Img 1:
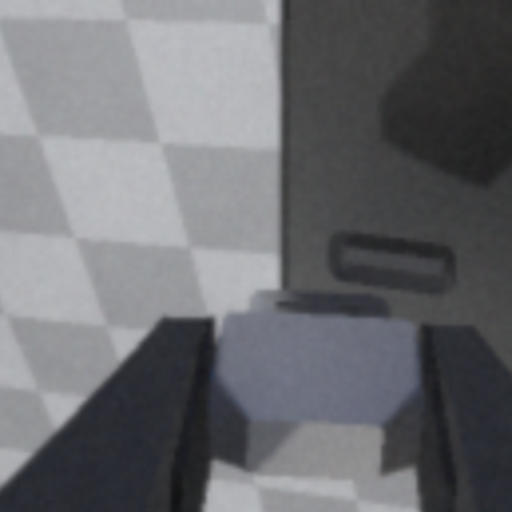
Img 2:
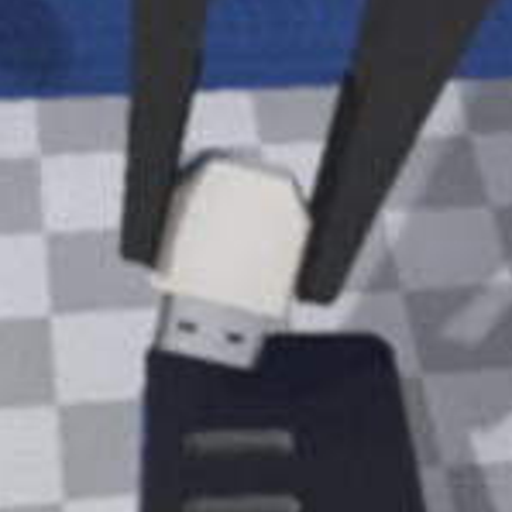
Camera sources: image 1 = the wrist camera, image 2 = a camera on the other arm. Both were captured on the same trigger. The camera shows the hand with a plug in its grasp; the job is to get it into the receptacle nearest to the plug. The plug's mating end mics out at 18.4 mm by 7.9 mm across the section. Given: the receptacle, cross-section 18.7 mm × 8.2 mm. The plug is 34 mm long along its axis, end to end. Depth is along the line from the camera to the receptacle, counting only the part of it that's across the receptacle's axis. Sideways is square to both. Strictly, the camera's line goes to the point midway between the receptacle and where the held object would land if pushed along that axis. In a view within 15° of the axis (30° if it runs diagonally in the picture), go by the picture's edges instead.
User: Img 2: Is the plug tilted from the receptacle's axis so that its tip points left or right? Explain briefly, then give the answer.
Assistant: Tip at (204, 349)
30 mm back along its center line: (245, 186)
If it were straight, that would be at (195, 186)
The difference has a component of 49.5 px right
At about 6.24 px/mm, that's 49.5 / 6.24 = 7.9 mm
Its back end leans asin(7.9 / 30) = 15° that way, so its tip points left
Answer: Left
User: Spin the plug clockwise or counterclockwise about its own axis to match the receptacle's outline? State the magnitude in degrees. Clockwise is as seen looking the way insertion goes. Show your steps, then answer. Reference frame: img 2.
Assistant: Across its tip, its midline runs from (151, 337) to (256, 361)
Matched to the receptacle, that would run from (151, 337) to (256, 360)
So it's rolled about 1° clockwise
Answer: 1° counterclockwise
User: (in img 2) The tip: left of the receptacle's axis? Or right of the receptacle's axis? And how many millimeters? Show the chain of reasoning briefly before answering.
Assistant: Tip at (204, 349), receptacle at (238, 443)
Gap along the axis ≈ 19.4 mm
Pushed straight in, it lands at (209, 443)
Its miss has a component of 29.1 px left
Scale that way ≈ 5.63 px/mm
Offset = 29.1 / 5.63 = 5.2 mm
Answer: 5.2 mm left
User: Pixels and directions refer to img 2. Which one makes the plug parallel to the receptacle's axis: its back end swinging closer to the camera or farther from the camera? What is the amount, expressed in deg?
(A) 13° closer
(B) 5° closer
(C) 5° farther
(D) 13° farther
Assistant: B
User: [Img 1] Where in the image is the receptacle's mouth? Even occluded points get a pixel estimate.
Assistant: (391, 263)
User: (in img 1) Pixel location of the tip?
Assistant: (318, 318)
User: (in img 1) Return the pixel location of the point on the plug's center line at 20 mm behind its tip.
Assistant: (316, 389)
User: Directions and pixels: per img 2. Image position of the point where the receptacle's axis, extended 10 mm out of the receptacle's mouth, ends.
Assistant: (236, 396)
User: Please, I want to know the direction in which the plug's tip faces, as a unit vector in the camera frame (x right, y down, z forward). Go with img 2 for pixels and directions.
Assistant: [-0.31, 0.82, 0.49]
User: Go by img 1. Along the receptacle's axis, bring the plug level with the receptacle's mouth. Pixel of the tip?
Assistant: (356, 256)
